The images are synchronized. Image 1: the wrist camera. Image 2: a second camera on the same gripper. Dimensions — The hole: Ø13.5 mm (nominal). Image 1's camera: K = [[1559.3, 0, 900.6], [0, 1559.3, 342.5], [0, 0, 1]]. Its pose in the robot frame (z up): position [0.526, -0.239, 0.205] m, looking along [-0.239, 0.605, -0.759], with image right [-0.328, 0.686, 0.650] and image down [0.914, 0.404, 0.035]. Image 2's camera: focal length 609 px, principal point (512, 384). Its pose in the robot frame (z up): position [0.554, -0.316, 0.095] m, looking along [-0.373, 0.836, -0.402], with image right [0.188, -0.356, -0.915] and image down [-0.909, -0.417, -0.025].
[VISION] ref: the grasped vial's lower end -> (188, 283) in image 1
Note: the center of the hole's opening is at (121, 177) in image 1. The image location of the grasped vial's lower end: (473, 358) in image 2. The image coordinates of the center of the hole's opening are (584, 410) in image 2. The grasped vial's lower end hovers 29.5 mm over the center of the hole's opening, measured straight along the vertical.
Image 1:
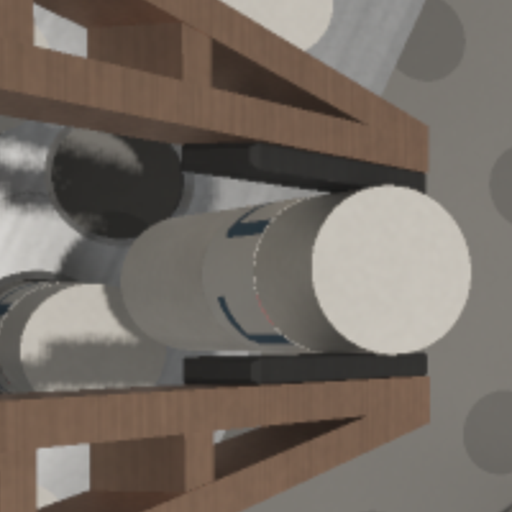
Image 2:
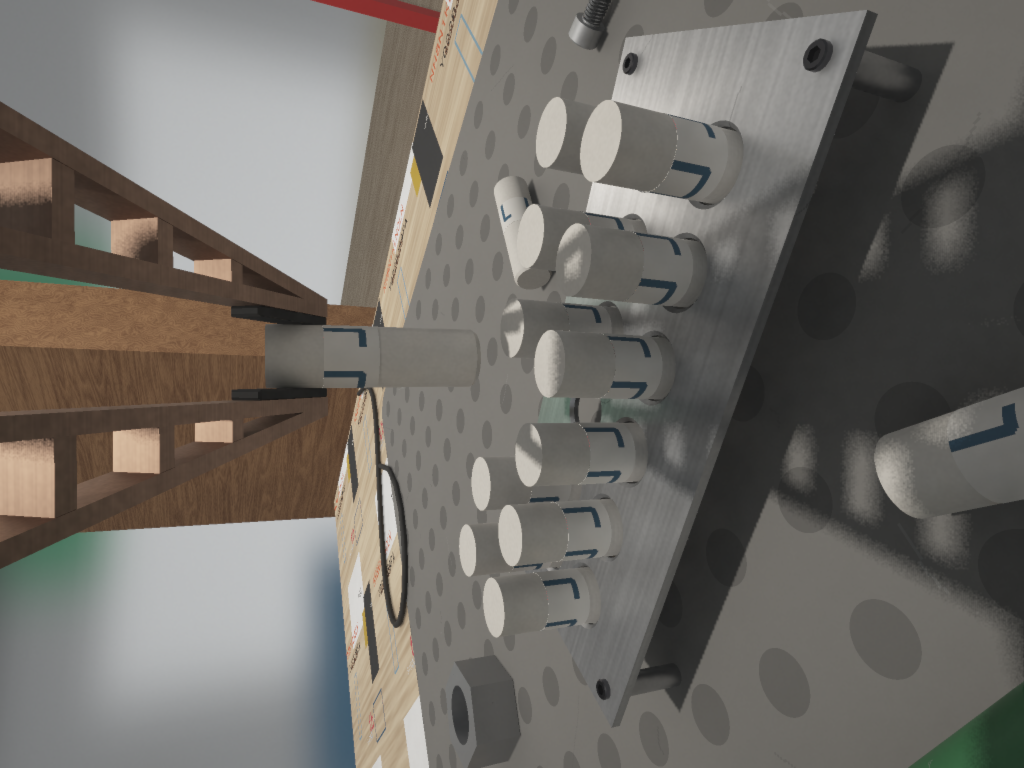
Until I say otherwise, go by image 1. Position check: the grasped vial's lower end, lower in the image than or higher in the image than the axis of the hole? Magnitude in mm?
11.4 mm lower
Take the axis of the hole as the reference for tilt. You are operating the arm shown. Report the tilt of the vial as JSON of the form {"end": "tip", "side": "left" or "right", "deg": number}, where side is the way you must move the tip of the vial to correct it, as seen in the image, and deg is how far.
{"end": "tip", "side": "right", "deg": 3}
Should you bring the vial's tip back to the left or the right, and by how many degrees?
The right, 3°
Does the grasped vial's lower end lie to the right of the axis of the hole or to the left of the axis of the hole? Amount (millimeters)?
1.8 mm left
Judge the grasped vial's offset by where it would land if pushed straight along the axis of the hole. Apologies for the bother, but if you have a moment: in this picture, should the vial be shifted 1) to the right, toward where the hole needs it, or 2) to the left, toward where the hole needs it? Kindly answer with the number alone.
1
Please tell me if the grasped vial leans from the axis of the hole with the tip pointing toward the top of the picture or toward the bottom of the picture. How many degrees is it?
2 deg down
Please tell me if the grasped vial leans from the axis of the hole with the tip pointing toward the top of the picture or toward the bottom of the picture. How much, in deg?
2 deg down
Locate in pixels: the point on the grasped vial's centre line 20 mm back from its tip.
(273, 277)
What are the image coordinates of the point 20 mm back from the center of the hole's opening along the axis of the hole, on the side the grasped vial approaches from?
(175, 168)
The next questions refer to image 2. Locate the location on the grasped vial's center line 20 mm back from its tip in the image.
(381, 357)
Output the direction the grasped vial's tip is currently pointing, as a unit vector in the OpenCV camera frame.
[0.94, -0.01, 0.35]
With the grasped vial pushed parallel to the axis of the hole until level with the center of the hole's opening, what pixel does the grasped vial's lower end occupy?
(589, 363)
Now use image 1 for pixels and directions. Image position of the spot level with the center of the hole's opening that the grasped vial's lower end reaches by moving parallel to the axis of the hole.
(106, 281)
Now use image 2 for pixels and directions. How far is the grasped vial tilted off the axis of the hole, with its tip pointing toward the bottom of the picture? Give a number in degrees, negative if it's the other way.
-2
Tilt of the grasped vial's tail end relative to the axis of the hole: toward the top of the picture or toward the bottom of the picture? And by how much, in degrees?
2 deg down
